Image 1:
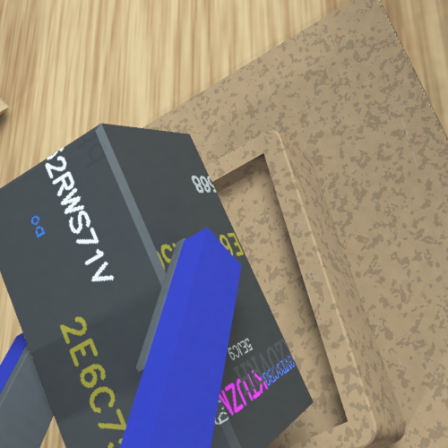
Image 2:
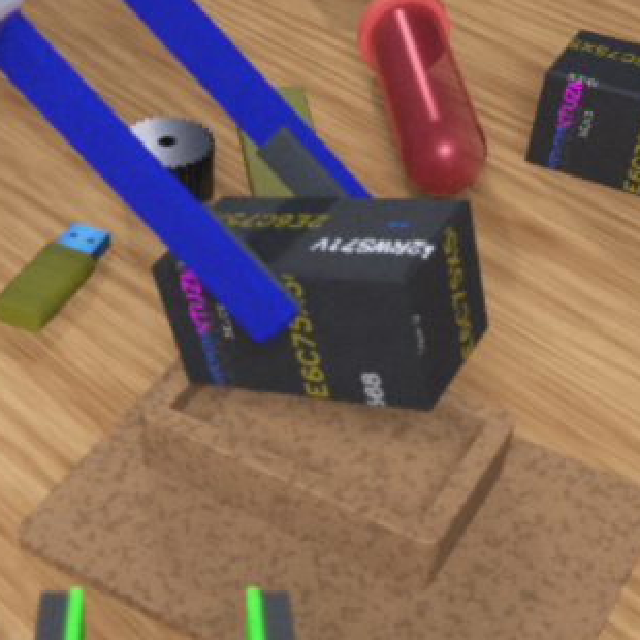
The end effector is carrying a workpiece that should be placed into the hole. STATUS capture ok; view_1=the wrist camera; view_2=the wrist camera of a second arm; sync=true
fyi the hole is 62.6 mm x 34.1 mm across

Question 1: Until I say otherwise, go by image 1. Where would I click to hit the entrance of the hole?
(237, 304)

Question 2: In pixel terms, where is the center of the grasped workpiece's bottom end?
(192, 293)

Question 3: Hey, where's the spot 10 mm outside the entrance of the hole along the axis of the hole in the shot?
(211, 298)

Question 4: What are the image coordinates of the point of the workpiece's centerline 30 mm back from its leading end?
(98, 323)

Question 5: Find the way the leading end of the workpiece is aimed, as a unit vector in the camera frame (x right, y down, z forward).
[0.31, 0.08, 0.95]

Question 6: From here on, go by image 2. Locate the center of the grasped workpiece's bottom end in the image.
(334, 359)

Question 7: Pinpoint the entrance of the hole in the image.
(327, 413)

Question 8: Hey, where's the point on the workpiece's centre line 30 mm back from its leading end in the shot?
(304, 234)

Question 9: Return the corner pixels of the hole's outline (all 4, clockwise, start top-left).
(245, 323), (489, 421), (422, 519), (167, 406)

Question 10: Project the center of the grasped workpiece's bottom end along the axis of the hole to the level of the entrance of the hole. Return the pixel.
(328, 414)

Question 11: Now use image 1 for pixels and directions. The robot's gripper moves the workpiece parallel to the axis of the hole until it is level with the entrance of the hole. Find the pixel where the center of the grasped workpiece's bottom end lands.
(237, 303)

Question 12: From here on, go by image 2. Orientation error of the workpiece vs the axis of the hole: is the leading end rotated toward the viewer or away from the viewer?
Toward

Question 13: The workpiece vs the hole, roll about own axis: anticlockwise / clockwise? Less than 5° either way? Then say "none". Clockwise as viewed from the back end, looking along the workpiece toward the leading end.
none

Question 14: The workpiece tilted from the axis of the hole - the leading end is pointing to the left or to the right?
Right

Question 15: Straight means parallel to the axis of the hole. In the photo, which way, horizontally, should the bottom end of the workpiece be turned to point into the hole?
Left

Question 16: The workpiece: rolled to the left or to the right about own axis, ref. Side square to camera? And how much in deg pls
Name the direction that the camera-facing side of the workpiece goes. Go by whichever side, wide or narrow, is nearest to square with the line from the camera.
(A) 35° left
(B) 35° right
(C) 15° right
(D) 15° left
A
